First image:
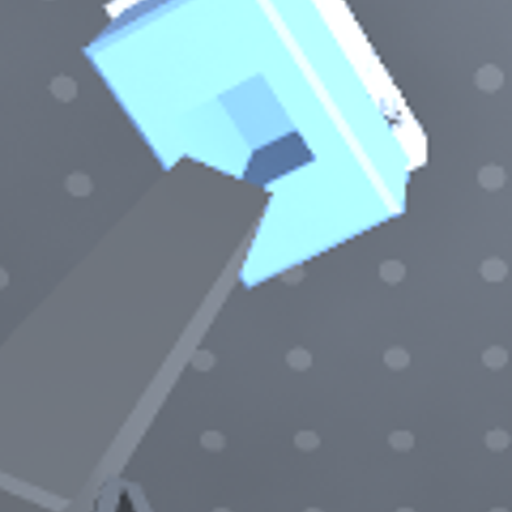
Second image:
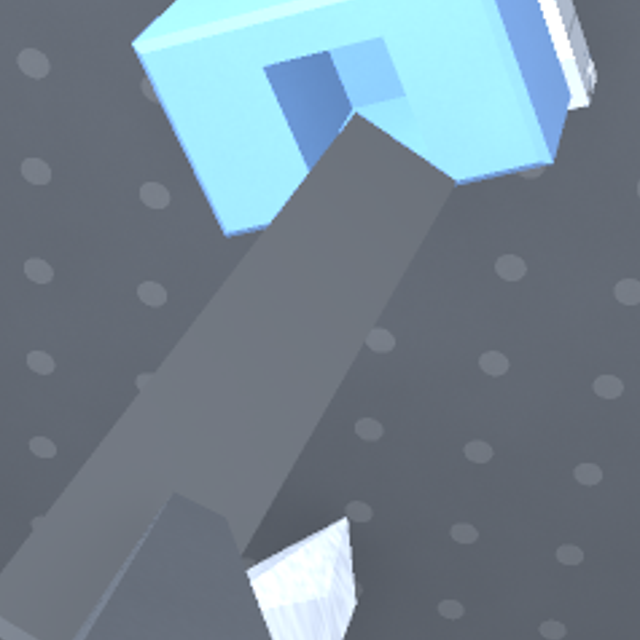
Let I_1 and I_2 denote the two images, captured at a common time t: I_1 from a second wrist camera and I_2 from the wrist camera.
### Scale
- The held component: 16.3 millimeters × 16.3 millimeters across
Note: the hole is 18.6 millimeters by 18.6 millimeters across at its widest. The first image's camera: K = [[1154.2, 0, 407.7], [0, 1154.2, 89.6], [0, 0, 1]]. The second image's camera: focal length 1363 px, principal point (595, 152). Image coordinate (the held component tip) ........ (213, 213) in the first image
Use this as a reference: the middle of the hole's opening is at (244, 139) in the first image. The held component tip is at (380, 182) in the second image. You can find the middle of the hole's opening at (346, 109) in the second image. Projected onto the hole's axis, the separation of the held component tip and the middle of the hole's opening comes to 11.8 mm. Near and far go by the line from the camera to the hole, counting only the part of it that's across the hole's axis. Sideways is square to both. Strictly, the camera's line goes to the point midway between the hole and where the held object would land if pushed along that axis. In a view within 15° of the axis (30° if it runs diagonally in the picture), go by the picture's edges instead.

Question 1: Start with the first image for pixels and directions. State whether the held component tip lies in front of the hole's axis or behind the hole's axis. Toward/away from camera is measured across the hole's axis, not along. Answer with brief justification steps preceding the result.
The first image: tip at (213, 213), hole at (244, 139)
The second image: tip at (380, 182), hole at (346, 109)
Let g be the gap along the axis, d the offset away from the first image's camera, and s the offset to the right in the first image
s ≈ 0.6 mm
In the first image it looks 13.3 mm out along the axis: 0.43 g + 0.9 d = 13.3
In the second image it looks 9.1 mm across the axis (right is positive): 0.99 d + 0.11 s = 9.1
Solving: g = 11.8 mm, d = 9.1 mm
So: behind
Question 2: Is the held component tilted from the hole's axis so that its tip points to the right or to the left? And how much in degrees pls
right, 5°
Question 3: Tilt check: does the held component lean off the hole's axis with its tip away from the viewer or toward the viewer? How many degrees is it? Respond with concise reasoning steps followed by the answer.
If it were straight, the held component would be seen about 29° from end-on
It's seen about 26° from end-on
Its rear end leans 29 - 26 = 3° toward the viewer, so its tip points away from the viewer
So: away, 3°
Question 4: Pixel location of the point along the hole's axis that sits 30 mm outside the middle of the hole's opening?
(207, 217)
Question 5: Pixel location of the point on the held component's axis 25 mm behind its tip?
(167, 274)
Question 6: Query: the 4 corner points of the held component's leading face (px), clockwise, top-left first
(188, 159), (267, 193), (238, 265), (160, 232)
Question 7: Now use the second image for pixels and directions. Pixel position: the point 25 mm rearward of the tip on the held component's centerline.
(311, 286)
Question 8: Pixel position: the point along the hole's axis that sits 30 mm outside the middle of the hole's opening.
(283, 213)
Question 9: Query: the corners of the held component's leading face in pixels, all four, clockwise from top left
(360, 117), (449, 178), (398, 245), (312, 186)
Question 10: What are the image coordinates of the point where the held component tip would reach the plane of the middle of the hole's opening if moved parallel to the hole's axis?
(399, 143)
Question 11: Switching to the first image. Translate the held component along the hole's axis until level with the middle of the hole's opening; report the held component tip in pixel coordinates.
(227, 183)
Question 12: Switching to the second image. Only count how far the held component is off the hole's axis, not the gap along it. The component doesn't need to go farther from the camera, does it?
No, it doesn't.
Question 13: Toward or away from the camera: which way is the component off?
Away from the camera
